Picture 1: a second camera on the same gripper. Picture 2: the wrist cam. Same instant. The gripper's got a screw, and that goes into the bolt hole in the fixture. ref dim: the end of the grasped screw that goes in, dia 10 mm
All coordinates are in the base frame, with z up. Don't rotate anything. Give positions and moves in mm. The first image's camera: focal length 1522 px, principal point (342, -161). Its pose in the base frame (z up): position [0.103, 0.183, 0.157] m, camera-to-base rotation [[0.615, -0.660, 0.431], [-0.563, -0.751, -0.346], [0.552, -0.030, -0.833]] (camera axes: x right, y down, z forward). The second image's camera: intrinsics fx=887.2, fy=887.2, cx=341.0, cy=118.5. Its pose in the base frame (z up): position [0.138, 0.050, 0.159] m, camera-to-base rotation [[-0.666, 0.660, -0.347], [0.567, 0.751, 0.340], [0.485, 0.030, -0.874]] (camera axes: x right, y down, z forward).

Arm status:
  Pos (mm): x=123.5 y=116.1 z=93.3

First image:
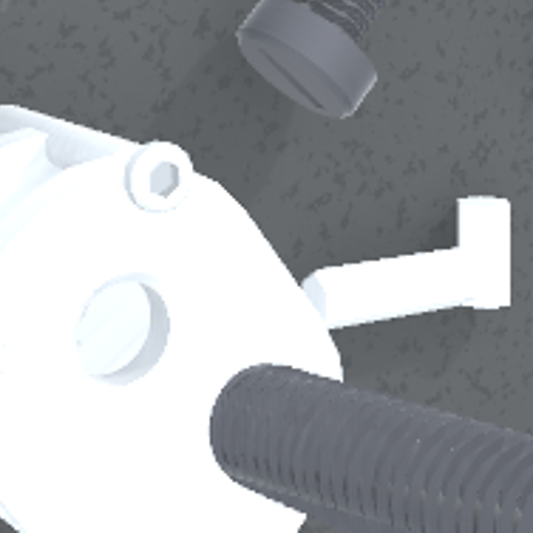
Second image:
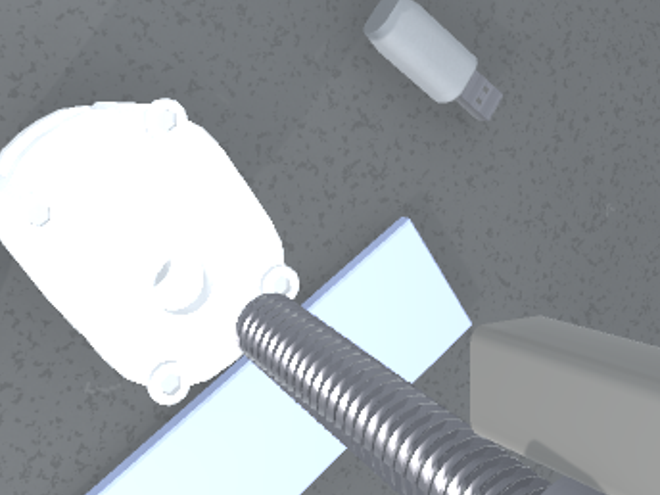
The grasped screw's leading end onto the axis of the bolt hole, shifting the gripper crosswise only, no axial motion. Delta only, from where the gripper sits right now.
x=1.3 y=-1.1 z=0.0

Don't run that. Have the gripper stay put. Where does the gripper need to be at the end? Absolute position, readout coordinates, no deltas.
x=123.5 y=116.1 z=93.3
